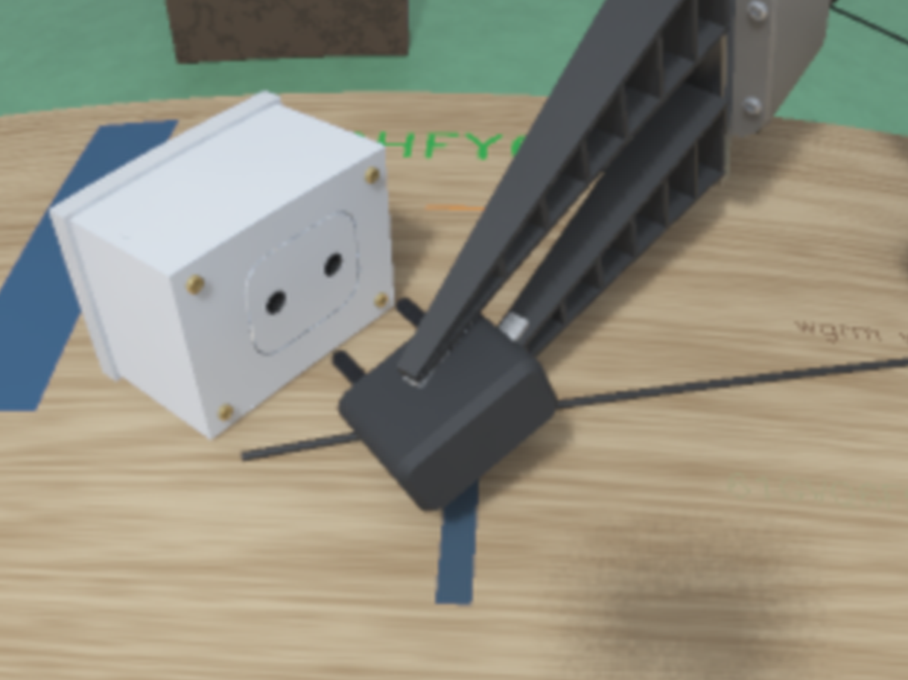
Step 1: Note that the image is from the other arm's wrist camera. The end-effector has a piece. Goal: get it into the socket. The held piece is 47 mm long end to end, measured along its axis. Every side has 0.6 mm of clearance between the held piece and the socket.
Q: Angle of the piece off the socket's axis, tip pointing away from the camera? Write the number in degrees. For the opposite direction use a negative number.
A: 16
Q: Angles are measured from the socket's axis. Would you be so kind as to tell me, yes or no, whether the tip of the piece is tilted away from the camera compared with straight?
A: Yes
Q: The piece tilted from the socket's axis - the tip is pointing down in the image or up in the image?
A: up
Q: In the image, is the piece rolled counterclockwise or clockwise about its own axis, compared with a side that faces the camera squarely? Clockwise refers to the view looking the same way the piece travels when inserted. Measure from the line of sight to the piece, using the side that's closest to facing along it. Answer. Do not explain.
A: clockwise
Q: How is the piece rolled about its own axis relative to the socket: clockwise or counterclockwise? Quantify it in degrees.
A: counterclockwise, 21 degrees
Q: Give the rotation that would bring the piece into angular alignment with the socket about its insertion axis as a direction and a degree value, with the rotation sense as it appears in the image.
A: clockwise 21 deg
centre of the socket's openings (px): (305, 283)
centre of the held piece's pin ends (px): (370, 330)
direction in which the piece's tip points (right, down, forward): [-0.49, -0.64, 0.60]
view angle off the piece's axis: 41 degrees
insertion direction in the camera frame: [-0.74, -0.54, 0.41]
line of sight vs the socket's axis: 52 degrees
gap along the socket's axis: 24 mm
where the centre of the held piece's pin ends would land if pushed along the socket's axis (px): (298, 290)
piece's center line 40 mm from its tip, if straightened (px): (509, 410)
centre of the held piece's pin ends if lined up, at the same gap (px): (377, 322)
